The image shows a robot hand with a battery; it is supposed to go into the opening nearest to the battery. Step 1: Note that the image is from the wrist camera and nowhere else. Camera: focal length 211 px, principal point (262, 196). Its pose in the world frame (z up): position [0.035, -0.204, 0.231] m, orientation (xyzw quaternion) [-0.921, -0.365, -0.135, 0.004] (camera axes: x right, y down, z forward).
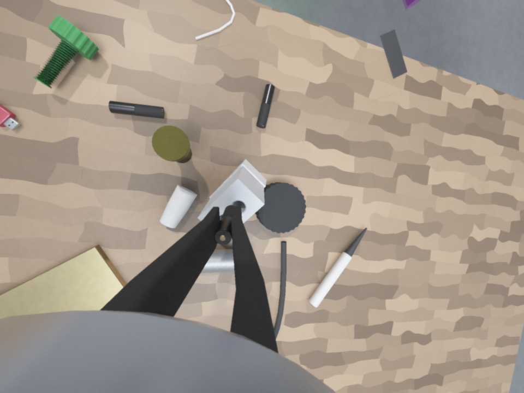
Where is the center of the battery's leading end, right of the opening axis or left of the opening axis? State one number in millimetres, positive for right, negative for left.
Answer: -4.9
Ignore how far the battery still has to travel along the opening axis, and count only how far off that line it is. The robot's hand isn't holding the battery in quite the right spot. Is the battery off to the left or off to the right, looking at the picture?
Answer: It's off to the left.
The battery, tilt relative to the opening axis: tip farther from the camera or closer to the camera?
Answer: Farther
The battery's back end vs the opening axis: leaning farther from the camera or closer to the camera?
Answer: Closer
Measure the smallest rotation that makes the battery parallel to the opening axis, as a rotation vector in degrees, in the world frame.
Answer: [3, 1, 0]
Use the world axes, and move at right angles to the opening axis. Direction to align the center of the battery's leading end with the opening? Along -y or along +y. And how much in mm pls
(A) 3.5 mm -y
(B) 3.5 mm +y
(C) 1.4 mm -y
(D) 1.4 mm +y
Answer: B
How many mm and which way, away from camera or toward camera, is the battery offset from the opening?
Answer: 1.6 mm away from the camera.
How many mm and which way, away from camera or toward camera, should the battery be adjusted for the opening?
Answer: 1.6 mm toward the camera.
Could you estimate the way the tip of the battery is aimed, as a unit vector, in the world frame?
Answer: [0.02, 0.30, -0.95]
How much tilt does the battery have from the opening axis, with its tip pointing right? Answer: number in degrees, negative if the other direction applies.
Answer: -0.3
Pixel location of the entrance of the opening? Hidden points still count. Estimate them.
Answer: (238, 207)
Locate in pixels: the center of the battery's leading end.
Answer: (231, 211)
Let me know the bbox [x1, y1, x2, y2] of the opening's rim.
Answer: [231, 201, 245, 213]
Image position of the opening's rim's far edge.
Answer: (236, 213)
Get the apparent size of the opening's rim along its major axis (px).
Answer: 14
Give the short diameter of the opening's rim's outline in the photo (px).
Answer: 13
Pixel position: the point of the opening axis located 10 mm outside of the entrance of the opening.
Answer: (237, 212)
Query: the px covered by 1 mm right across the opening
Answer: 1.2
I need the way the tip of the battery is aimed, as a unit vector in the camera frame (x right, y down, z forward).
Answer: [-0.03, -0.29, 0.96]
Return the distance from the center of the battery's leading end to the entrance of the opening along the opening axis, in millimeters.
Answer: 6.6
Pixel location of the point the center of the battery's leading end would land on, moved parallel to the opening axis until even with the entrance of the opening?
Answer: (232, 207)
